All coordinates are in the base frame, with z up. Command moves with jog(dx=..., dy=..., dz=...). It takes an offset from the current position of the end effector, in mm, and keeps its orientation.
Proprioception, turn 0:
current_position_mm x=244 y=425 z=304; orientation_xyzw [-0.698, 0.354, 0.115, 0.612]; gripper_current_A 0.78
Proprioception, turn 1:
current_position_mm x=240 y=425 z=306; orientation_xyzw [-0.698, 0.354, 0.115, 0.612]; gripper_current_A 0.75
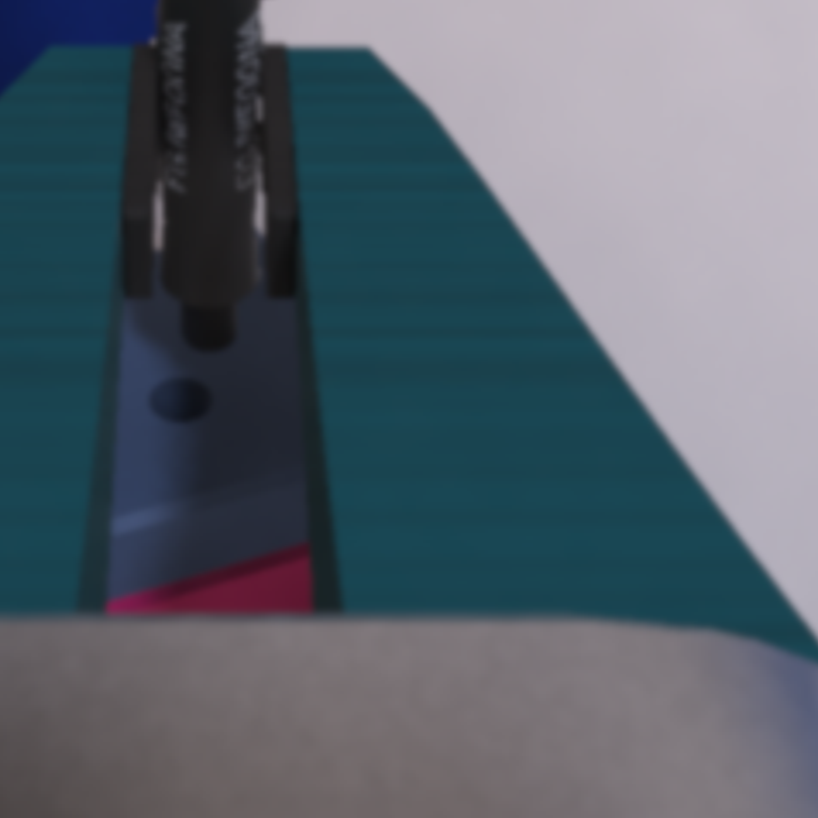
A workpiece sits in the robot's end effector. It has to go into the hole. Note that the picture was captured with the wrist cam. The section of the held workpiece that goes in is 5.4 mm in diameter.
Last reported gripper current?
0.75 A

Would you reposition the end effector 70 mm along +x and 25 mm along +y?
jog(dx=70, dy=25, dz=0)

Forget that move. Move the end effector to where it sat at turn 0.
jog(dx=4, dy=0, dz=-2)
